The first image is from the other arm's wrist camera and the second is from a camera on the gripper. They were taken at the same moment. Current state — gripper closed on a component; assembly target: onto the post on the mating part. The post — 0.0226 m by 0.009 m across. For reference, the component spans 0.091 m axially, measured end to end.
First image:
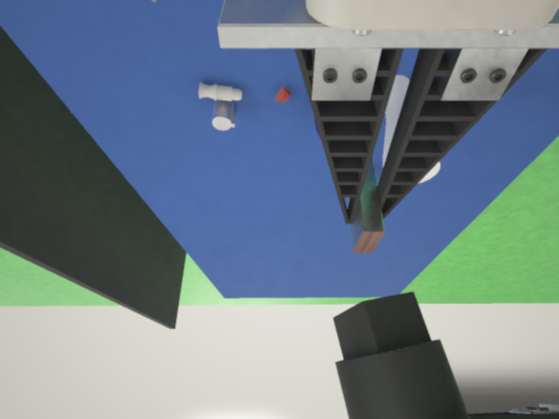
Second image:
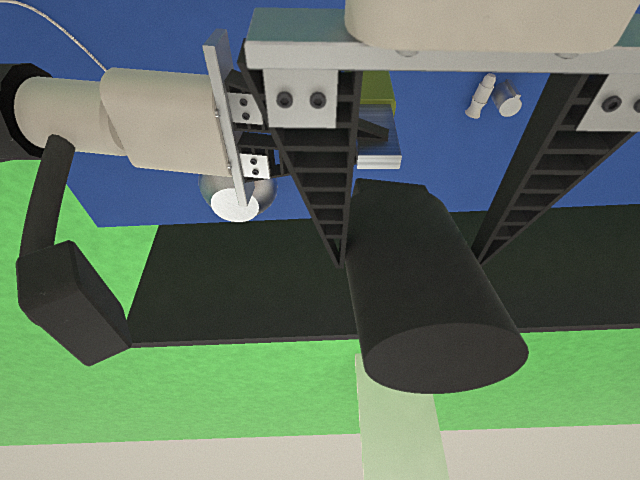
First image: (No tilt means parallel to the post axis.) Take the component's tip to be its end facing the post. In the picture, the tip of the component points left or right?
left

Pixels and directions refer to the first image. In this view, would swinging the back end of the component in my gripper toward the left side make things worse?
No

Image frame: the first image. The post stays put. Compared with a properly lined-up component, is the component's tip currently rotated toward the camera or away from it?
The tip is rotated 7° toward the camera.

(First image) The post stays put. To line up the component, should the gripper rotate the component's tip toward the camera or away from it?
Rotate the tip 7° away from the camera.

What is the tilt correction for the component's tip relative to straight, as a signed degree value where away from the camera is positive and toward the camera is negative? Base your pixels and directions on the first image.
+7°

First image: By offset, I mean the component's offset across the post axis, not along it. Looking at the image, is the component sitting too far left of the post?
Yes
